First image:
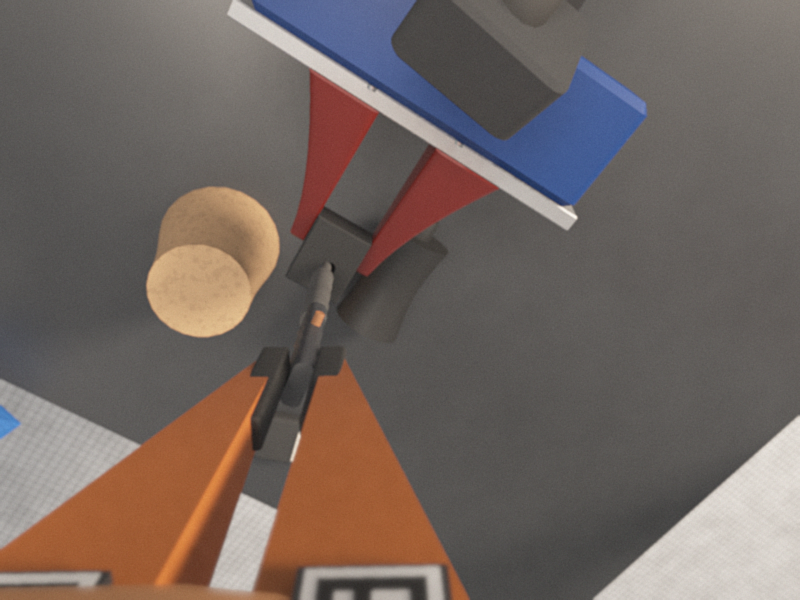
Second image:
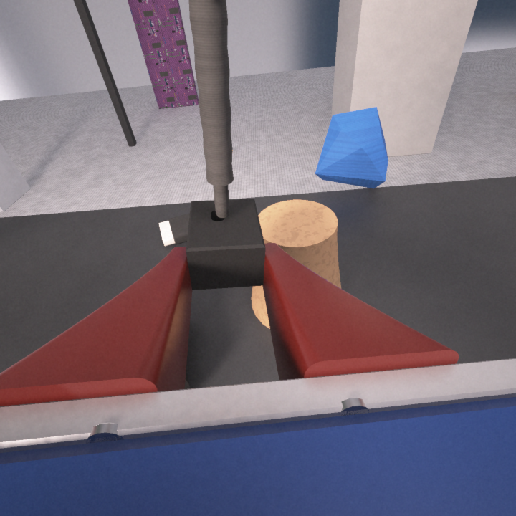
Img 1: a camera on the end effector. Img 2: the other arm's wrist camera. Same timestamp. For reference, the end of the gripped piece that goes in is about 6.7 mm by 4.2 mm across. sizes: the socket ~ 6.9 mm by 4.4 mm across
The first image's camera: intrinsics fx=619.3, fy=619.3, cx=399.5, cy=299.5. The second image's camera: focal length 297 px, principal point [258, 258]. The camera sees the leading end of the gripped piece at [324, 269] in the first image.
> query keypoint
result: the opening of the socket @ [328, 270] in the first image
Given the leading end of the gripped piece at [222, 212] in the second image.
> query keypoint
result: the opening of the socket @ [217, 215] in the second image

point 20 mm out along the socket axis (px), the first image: [322, 289]
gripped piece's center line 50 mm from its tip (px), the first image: [312, 318]
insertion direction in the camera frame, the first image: [-0.01, -0.37, 0.93]
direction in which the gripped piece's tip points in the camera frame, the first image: [-0.05, -0.34, 0.94]
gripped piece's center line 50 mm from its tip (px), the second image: [207, 6]
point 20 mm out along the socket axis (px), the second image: [213, 153]
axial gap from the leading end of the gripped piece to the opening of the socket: 0.13 cm
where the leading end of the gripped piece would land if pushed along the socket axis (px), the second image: [222, 215]
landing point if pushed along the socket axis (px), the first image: [324, 268]
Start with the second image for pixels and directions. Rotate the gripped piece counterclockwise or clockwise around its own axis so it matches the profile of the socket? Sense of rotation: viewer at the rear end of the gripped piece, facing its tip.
clockwise
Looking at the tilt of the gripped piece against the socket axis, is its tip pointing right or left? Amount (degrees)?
right, 1°
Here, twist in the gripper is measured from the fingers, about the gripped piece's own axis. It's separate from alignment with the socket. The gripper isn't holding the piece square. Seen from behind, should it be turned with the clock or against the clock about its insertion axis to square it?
It should be turned against the clock.
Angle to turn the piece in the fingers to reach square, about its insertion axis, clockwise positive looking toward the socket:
-25°
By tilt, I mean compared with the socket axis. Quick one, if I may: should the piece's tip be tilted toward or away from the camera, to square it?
Toward
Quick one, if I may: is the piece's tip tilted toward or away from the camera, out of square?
Away
